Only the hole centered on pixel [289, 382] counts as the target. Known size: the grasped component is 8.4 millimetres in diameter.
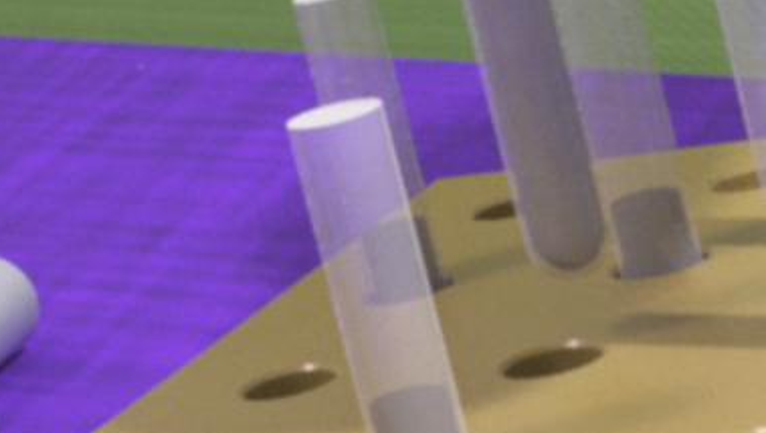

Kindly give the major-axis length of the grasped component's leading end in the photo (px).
41 px
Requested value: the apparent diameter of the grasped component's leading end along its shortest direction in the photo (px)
10 px
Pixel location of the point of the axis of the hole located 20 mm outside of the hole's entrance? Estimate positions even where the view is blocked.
(239, 193)
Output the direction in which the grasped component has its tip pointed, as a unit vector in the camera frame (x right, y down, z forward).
[0.27, 0.95, 0.16]
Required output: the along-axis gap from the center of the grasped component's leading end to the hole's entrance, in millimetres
6.2 mm
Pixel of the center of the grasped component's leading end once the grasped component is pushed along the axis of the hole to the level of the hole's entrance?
(593, 336)
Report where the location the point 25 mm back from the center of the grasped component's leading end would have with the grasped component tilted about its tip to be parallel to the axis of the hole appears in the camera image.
(516, 27)
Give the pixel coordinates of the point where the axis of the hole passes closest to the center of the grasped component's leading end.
(273, 323)
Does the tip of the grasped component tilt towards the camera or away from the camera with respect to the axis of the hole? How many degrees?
0°
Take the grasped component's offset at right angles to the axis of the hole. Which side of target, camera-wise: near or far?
Near.
